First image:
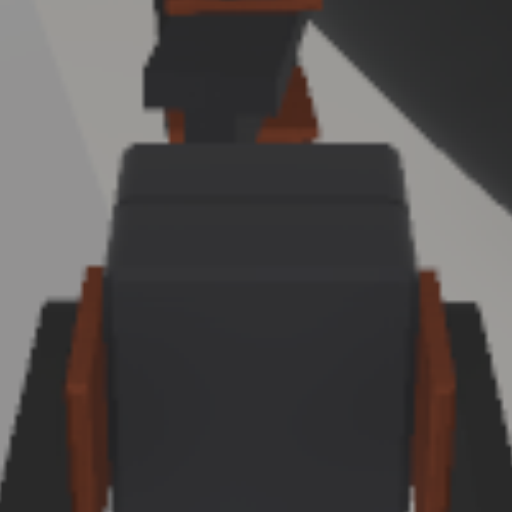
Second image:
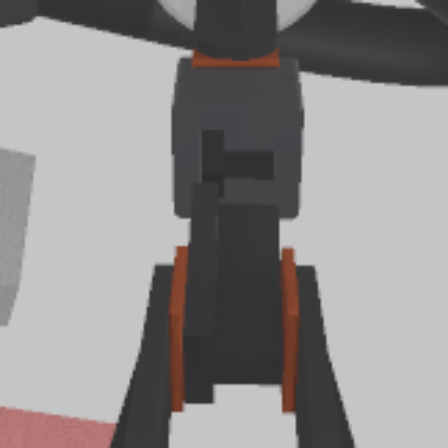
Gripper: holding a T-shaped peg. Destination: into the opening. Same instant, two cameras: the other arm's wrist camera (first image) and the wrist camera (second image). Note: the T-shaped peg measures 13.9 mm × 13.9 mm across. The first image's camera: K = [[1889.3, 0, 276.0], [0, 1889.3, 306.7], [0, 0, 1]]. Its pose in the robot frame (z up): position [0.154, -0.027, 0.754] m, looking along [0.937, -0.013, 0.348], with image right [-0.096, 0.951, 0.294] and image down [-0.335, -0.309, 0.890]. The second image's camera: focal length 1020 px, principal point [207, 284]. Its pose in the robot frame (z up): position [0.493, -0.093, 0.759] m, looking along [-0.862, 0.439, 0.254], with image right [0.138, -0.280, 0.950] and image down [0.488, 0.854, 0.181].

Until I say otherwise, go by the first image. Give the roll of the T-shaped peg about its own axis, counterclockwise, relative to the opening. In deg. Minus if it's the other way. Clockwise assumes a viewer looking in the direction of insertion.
0
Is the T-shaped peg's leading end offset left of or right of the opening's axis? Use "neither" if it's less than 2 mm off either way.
left
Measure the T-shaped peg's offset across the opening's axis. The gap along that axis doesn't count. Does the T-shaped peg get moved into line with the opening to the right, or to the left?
right
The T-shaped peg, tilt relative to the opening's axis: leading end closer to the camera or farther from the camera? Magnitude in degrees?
0 degrees
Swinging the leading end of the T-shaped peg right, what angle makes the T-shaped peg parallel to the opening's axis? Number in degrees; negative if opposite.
8
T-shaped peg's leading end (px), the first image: [210, 137]
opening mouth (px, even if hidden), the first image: [261, 265]
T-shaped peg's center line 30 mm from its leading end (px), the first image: [251, 32]
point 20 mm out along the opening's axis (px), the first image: [261, 171]
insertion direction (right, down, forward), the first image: [0.01, 0.49, -0.87]
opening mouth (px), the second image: [236, 164]
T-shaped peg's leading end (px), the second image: [235, 216]
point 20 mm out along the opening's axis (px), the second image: [236, 219]
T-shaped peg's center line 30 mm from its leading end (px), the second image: [233, 348]
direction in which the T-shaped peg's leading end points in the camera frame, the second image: [0.03, -0.68, 0.74]
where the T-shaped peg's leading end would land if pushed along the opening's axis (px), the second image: [236, 139]
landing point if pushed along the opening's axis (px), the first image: [202, 264]
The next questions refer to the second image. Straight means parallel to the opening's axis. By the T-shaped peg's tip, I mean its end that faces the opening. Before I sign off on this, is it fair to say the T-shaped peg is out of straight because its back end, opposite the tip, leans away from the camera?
Yes
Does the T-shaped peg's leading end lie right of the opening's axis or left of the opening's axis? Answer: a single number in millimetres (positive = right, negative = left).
-0.1
